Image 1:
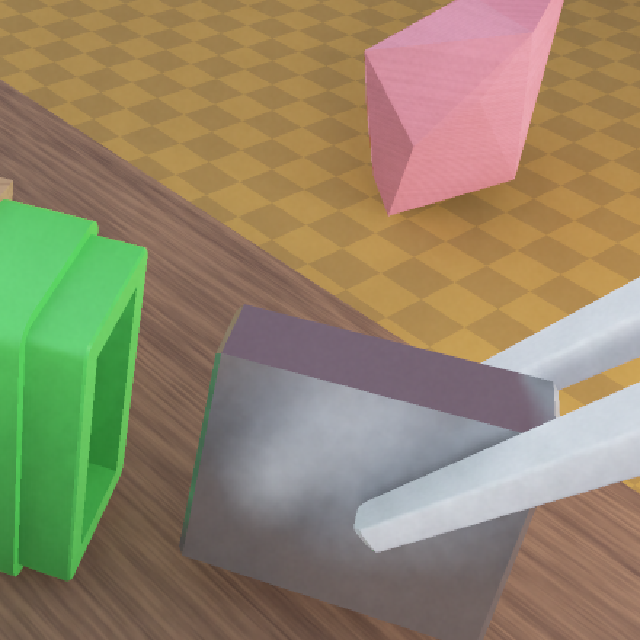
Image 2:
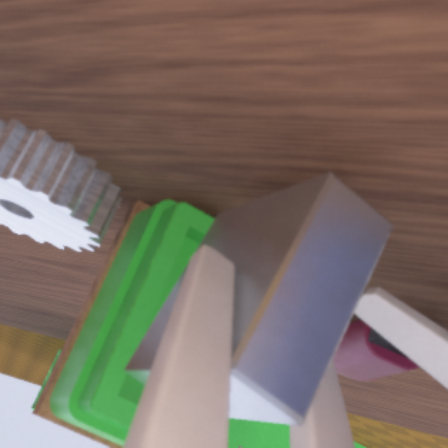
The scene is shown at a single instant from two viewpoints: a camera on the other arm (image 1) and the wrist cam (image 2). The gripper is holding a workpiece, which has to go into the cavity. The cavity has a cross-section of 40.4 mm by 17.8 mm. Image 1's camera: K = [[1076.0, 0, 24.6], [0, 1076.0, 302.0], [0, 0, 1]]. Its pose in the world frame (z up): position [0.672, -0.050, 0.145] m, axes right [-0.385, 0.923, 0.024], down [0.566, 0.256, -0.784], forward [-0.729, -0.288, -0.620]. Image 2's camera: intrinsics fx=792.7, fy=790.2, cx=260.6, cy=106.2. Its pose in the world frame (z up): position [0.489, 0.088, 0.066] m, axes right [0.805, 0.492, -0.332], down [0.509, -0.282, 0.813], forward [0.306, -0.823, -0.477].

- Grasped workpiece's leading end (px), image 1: (207, 430)
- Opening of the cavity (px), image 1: (107, 420)
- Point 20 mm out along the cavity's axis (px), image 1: (233, 459)
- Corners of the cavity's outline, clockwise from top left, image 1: (136, 286), (116, 471), (80, 545), (97, 357)
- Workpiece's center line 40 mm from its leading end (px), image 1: (476, 508)
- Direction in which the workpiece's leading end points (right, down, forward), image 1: [-0.92, -0.25, 0.29]
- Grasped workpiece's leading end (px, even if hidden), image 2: (200, 308)
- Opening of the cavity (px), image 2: (188, 323)
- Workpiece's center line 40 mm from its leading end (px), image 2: (301, 293)
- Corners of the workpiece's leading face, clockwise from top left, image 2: (217, 219), (264, 255), (181, 406), (127, 368)
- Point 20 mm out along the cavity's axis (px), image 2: (229, 317)
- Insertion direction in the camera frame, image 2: [-0.49, 0.28, 0.82]
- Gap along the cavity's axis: 15 mm
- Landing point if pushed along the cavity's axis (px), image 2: (172, 313)
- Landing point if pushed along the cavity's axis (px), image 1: (117, 403)
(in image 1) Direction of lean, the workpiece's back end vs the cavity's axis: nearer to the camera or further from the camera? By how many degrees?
0°
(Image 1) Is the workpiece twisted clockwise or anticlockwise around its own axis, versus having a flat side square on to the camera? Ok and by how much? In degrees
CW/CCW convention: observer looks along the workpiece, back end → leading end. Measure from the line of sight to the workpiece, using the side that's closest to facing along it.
Anticlockwise, 36°
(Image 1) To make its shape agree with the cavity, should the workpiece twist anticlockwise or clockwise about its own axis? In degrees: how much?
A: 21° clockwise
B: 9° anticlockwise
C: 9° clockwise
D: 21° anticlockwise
B
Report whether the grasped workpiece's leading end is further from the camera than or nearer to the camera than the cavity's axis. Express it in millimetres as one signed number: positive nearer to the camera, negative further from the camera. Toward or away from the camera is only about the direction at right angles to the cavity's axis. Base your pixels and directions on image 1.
-3
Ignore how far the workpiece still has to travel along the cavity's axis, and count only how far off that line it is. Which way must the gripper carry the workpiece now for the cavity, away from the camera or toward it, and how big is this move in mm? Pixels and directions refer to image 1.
Toward the camera, 3 mm.
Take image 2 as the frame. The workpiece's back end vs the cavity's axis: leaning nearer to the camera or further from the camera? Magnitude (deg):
Nearer, 1°
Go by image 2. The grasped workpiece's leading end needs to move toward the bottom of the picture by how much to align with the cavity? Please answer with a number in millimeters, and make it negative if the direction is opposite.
3
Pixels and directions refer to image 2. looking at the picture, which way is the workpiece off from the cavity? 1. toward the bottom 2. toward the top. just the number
2
